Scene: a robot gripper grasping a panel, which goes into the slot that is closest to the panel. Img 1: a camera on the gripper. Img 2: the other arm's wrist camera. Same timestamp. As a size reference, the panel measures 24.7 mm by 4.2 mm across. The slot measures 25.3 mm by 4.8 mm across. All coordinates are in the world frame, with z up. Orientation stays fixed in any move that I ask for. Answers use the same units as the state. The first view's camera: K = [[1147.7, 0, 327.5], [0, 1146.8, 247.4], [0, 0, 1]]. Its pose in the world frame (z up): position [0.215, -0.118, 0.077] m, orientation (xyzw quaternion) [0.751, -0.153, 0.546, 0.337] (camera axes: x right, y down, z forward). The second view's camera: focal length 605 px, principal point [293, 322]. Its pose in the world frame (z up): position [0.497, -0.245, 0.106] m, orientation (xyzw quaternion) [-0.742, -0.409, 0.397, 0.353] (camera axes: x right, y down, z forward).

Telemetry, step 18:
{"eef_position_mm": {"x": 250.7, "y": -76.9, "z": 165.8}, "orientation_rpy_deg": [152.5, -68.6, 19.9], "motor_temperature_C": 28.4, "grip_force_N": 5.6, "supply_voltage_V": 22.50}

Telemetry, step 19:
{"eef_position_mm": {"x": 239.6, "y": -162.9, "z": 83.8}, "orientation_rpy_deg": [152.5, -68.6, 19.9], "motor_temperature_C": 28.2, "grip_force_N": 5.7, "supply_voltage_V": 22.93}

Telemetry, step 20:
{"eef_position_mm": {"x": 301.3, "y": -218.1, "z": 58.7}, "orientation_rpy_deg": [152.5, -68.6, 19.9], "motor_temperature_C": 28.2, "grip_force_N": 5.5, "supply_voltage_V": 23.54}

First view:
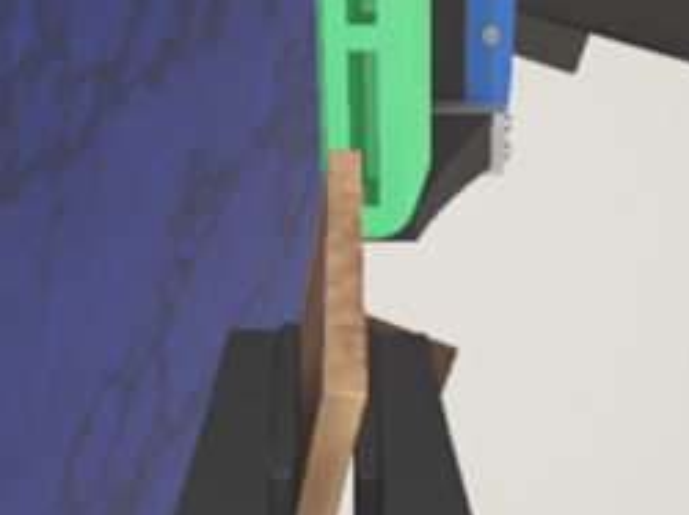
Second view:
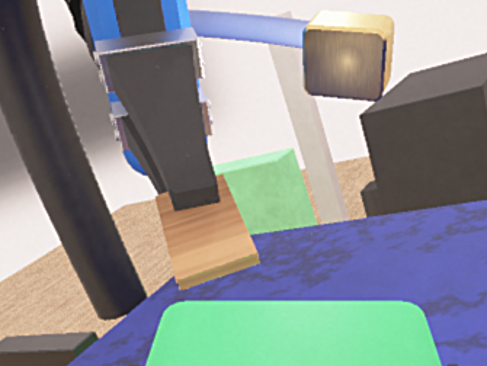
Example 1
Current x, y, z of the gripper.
{"x": 301.3, "y": -218.1, "z": 58.7}

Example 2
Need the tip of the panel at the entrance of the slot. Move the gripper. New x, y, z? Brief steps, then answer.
Now at {"x": 301.3, "y": -218.1, "z": 58.7}
Move by {"x": 29.2, "y": -4.6, "z": -4.8}
x: 301.3 + 29.2 = 330.5
y: -218.1 - 4.6 = -222.7
z: 58.7 - 4.8 = 53.9
Answer: {"x": 330.5, "y": -222.7, "z": 53.9}

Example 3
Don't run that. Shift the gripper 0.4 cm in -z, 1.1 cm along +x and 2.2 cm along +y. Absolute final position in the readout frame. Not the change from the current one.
{"x": 312.3, "y": -196.1, "z": 54.7}
